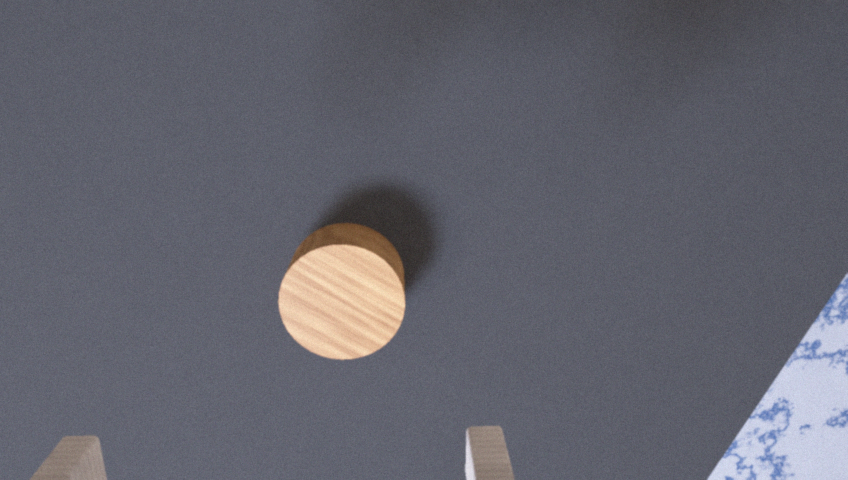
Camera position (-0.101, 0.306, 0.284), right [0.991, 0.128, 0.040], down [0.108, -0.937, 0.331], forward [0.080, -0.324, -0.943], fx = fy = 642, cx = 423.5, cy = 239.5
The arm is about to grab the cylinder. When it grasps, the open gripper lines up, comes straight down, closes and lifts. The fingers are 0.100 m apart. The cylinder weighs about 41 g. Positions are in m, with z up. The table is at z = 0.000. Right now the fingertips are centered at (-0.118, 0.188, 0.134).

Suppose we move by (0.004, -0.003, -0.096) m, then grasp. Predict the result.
The fingers miss it, and close on air.
